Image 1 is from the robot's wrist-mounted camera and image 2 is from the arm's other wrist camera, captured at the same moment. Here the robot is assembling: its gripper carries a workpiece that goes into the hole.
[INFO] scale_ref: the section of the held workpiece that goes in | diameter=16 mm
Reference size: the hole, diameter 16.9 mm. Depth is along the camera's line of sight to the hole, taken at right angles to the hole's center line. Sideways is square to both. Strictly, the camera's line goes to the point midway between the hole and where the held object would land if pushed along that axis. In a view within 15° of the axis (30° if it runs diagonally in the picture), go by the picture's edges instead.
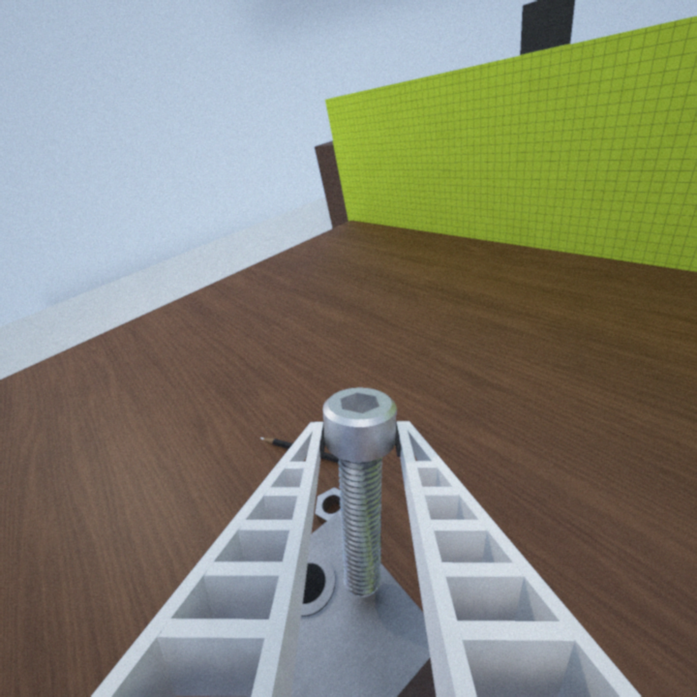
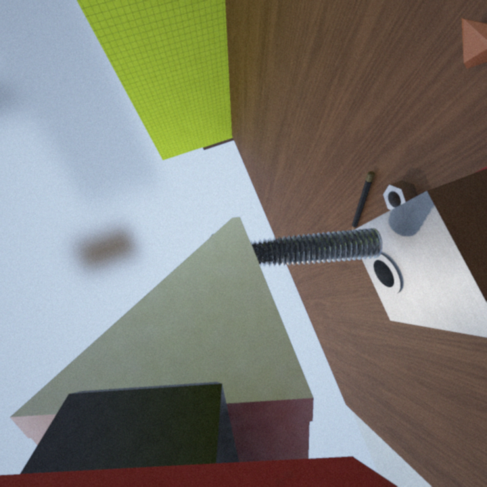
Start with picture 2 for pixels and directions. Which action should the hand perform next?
Tilt the workpiece's rear end 17° down in the image and 4° towards the camera, pivoting on its tip. Move the workpiece 16 mm down in the image and 21 mm away from the camera. Then slide it straight in.
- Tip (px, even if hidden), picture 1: (361, 580)
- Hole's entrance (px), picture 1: (307, 582)
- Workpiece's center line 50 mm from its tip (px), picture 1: (360, 484)
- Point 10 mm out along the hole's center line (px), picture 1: (301, 572)
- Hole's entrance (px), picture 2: (383, 273)
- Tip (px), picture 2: (375, 242)
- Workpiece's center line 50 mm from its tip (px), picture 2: (277, 251)
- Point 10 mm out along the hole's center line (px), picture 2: (367, 279)
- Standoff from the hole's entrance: 7 mm
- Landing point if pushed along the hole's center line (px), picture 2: (388, 237)
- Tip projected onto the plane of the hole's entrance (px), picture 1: (364, 588)

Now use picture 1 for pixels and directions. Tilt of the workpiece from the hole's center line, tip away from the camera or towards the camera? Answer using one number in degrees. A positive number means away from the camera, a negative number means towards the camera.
-8

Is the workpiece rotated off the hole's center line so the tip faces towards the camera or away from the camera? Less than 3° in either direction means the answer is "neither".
Towards

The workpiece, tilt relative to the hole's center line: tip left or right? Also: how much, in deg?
Left, 15°

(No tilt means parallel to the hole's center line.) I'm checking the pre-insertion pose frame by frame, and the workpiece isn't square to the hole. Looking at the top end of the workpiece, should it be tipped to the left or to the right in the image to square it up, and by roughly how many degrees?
To the left, about 15°
